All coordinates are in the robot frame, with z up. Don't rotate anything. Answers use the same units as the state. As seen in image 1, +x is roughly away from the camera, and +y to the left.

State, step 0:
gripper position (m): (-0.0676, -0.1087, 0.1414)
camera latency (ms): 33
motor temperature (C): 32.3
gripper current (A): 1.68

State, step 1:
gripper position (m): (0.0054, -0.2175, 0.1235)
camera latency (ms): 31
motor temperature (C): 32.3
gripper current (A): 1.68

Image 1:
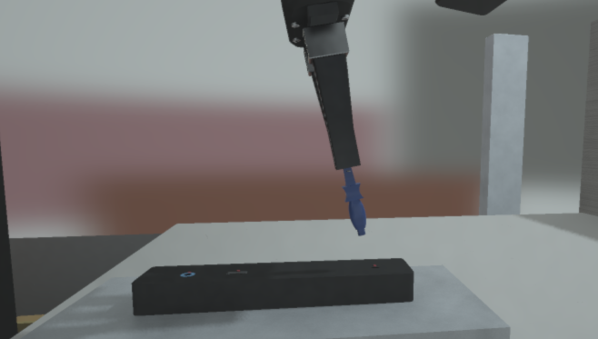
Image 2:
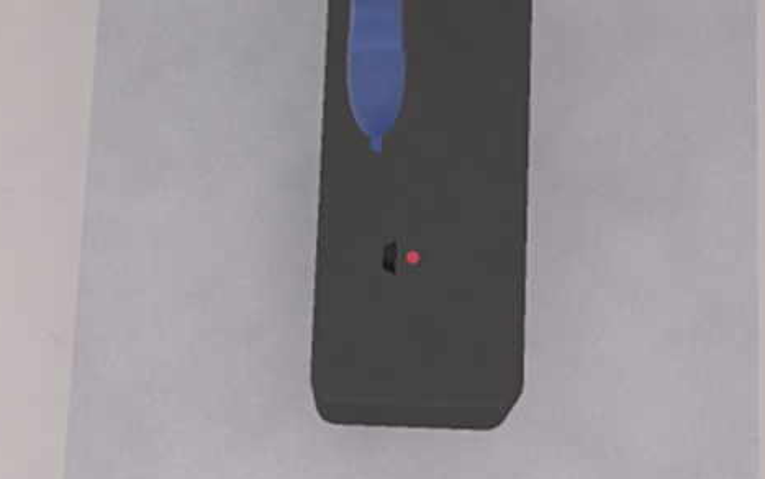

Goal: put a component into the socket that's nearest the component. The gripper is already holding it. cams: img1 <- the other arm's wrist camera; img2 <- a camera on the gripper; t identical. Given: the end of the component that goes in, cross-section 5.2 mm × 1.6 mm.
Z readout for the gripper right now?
0.1235 m
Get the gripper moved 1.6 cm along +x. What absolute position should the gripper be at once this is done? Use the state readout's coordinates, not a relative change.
(0.0214, -0.2175, 0.1235)
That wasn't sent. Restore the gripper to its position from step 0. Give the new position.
(-0.0676, -0.1087, 0.1414)
